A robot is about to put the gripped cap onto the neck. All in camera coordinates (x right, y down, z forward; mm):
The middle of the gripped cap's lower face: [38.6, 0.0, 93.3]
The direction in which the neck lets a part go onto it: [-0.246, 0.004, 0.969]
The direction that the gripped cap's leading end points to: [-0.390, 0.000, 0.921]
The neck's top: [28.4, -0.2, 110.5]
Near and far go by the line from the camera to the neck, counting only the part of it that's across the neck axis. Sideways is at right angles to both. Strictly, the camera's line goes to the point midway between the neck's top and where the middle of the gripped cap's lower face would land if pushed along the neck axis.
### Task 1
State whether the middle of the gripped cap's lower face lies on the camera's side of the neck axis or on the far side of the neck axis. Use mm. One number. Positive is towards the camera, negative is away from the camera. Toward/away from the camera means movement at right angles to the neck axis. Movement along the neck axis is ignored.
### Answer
-5.6

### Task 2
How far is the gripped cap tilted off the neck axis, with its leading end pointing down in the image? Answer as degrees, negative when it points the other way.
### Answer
0

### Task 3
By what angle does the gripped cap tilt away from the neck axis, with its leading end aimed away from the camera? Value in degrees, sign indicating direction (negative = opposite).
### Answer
-9
